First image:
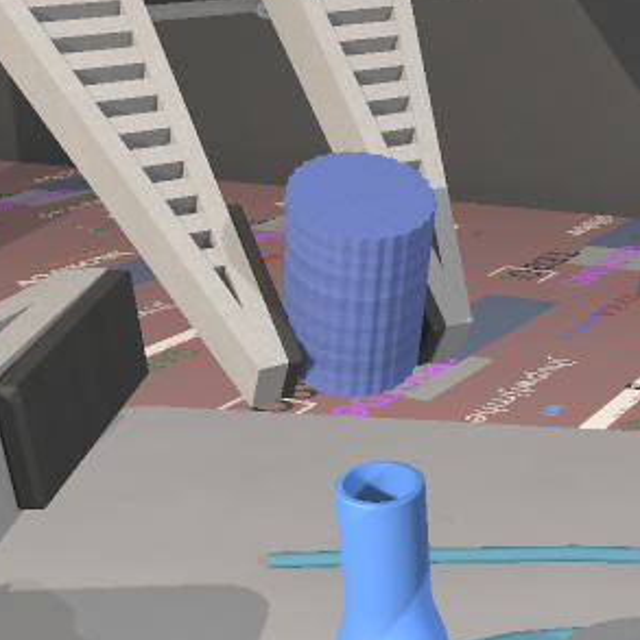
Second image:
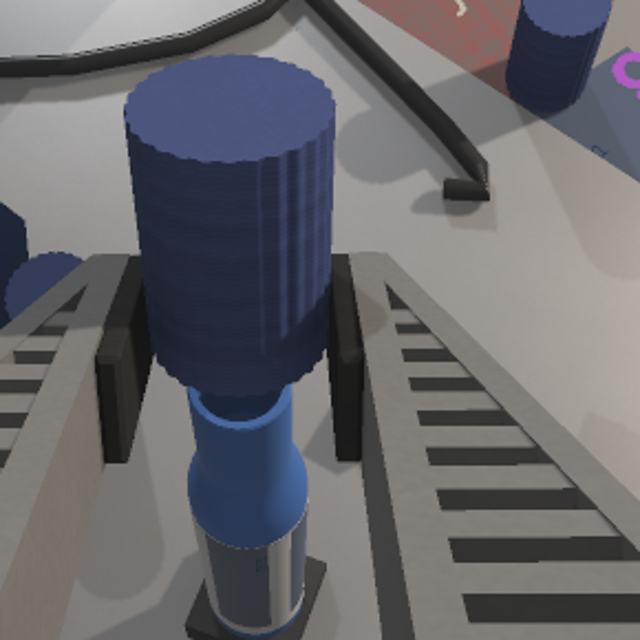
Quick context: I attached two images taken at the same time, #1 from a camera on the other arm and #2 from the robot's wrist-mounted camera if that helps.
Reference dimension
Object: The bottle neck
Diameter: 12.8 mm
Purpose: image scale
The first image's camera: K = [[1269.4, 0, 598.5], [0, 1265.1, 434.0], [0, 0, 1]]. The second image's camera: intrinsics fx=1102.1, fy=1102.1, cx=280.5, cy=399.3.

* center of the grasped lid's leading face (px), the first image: [351, 351]
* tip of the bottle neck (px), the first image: [379, 482]
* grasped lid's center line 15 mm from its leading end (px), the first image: [357, 265]
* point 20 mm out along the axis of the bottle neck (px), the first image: [370, 356]
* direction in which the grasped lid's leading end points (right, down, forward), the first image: [-0.19, 0.69, 0.70]
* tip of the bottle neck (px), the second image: [239, 382]
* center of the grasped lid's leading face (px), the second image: [239, 335]
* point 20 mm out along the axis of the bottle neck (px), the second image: [232, 291]
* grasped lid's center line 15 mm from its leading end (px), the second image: [234, 213]
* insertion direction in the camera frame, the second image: [0.00, 0.46, 0.89]
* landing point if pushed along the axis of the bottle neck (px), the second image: [245, 417]
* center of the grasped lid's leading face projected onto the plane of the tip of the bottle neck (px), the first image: [361, 469]
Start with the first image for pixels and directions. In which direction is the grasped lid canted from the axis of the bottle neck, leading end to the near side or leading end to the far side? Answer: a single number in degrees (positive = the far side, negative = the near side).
17
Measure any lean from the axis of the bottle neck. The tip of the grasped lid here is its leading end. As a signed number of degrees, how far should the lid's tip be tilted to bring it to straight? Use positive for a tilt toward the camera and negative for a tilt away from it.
+17°
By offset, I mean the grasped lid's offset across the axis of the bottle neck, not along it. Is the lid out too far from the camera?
Yes
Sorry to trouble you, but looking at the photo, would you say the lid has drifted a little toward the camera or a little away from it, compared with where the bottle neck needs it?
away
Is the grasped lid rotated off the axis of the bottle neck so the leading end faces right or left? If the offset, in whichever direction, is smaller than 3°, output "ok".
left
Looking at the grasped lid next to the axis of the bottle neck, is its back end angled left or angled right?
right
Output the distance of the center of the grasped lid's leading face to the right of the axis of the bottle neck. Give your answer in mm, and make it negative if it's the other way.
-2.4
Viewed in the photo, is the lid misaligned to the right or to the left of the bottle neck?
Left
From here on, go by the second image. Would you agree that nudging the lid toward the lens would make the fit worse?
Yes
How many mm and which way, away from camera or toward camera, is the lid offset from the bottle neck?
4.7 mm toward the camera.
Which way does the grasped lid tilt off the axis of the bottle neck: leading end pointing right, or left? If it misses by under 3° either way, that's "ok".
ok
